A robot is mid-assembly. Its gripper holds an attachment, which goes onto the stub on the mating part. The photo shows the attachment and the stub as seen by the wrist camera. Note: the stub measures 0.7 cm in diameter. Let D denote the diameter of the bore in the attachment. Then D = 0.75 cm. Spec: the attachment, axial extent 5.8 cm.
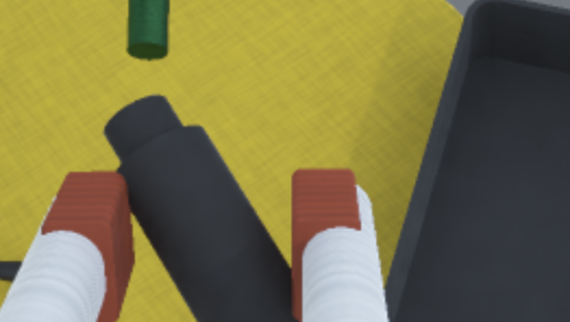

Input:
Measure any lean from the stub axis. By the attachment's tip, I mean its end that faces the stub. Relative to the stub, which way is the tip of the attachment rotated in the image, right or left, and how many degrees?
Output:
Left, 31 degrees

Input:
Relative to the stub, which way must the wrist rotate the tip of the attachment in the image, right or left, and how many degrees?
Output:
Right, 31 degrees

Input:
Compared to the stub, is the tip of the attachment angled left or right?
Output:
Left.

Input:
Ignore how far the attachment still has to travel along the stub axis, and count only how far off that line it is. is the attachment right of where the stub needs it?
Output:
no

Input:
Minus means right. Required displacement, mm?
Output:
-2 mm
